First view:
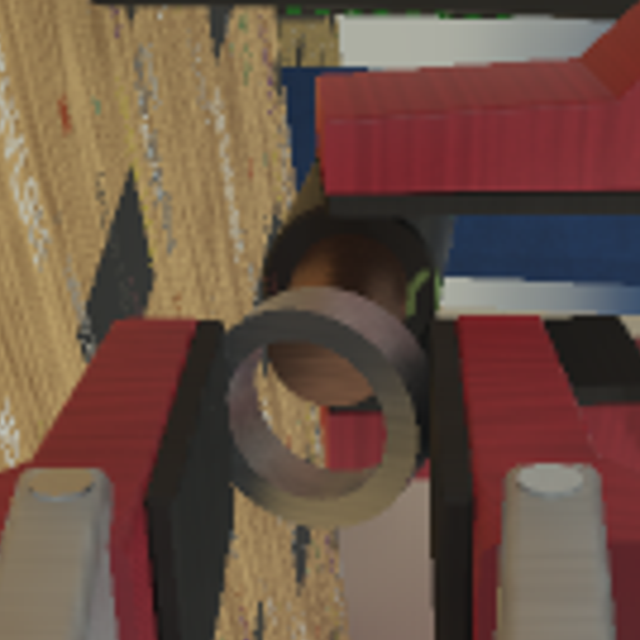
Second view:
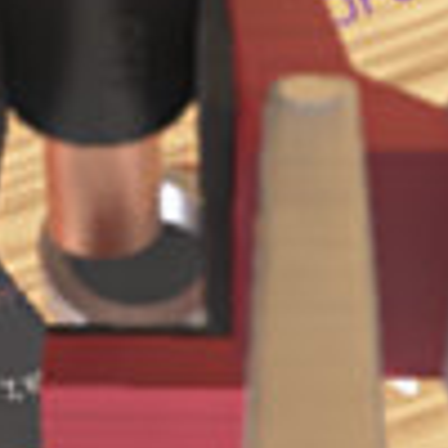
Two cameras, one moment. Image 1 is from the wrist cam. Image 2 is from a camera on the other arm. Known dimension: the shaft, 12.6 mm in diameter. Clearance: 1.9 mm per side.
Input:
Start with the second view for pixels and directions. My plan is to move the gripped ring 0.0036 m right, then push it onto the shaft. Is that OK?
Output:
Not yet. That move goes the wrong way. Swing the gripped ring's rear end 15.3° to the near side, pivoting on its leading end. Move the gripped ring 0.0036 m left. Then push it straight on.

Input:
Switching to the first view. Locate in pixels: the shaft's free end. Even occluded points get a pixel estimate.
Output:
(330, 348)

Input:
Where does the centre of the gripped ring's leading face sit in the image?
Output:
(332, 395)

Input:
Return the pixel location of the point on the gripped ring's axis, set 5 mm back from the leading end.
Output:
(311, 415)

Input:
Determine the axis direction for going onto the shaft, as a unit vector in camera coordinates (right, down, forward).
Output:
[0.08, -0.40, 0.91]

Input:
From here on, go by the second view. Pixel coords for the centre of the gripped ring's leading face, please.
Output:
(138, 242)

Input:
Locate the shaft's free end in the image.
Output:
(104, 218)

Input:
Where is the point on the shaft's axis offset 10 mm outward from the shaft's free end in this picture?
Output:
(107, 284)

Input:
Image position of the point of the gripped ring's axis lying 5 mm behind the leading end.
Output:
(139, 265)

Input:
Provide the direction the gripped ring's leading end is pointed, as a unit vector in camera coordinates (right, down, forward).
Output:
[0.00, -0.65, -0.76]

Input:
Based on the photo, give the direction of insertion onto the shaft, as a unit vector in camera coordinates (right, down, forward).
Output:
[0.00, -0.83, -0.56]

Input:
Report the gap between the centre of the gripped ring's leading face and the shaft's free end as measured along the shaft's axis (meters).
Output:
0.0030 m

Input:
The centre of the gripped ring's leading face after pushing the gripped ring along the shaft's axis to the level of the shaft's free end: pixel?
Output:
(138, 222)

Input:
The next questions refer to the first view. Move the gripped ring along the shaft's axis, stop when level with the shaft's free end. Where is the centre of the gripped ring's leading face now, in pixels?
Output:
(335, 383)
